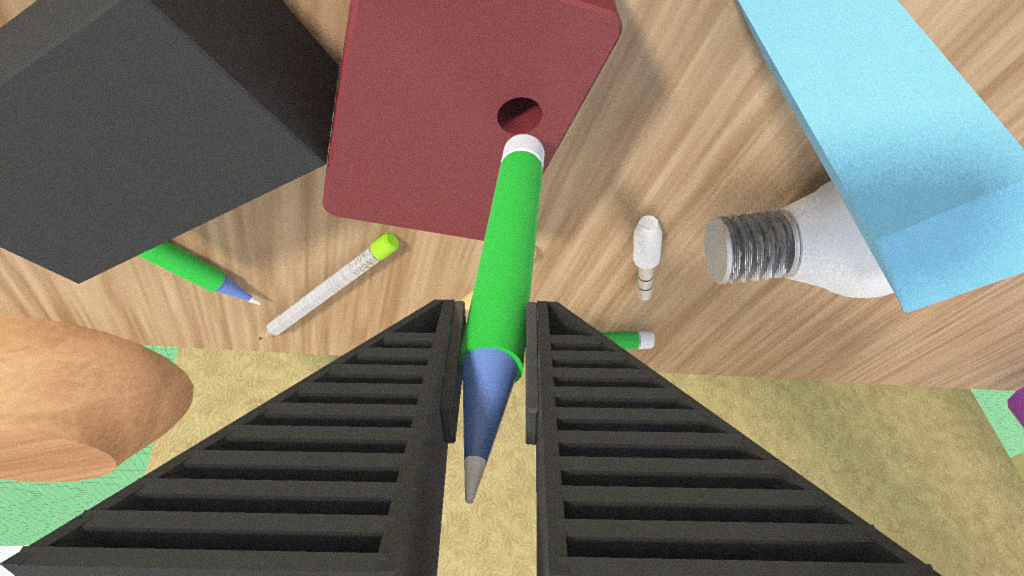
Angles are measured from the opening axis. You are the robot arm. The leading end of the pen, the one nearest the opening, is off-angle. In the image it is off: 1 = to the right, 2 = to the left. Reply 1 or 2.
1
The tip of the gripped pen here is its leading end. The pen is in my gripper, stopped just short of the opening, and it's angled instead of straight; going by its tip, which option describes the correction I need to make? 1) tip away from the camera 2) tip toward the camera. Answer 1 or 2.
2
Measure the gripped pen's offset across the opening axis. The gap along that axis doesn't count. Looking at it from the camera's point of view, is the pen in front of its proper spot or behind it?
behind
